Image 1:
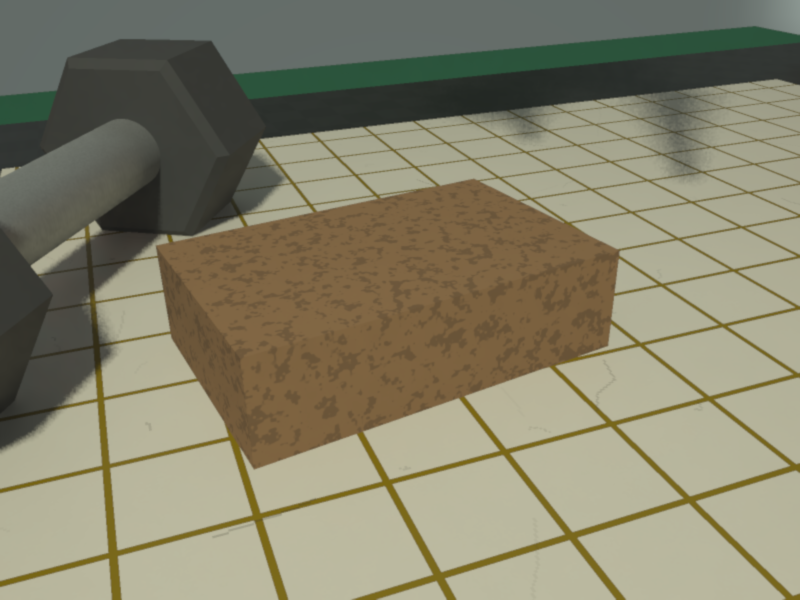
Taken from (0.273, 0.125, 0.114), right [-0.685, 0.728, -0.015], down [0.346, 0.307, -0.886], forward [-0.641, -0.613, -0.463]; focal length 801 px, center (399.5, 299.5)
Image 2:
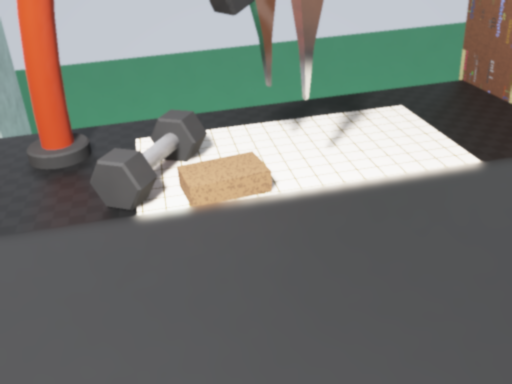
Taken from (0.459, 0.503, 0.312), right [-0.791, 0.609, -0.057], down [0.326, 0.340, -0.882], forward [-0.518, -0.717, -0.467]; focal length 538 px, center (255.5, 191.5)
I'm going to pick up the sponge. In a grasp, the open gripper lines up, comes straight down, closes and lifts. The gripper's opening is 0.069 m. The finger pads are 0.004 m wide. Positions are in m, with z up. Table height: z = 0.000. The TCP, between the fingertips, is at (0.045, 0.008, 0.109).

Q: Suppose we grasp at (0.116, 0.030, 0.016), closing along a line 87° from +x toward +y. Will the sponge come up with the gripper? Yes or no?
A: No
